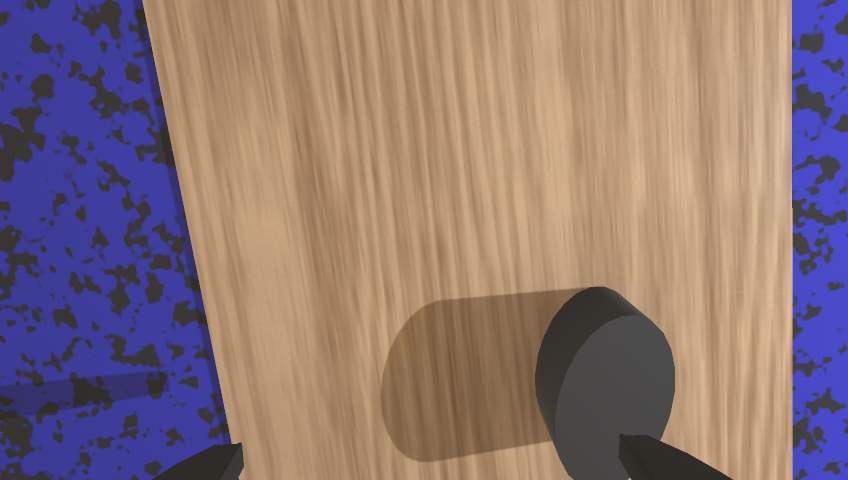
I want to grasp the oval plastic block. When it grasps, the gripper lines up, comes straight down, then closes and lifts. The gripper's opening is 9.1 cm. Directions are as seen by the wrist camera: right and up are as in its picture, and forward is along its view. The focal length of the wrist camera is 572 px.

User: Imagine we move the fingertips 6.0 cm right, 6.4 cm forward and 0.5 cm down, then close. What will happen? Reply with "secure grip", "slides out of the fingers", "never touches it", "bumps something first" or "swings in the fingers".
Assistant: secure grip

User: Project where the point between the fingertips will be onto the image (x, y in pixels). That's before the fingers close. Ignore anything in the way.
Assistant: (598, 399)
